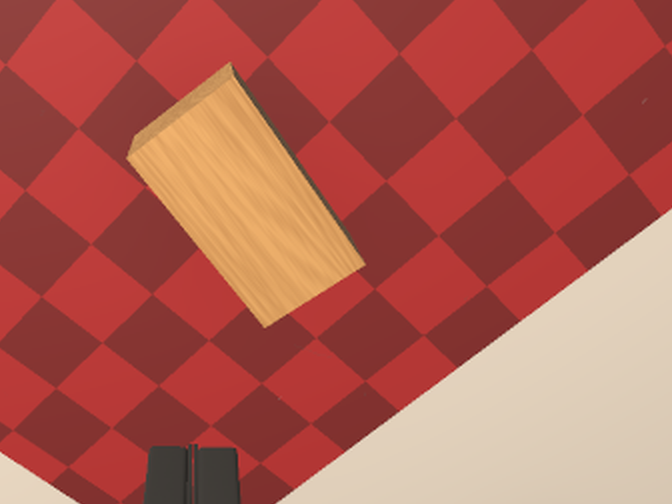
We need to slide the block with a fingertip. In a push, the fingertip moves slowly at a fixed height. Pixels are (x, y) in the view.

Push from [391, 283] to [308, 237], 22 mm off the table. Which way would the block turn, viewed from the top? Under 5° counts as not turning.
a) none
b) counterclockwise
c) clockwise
a
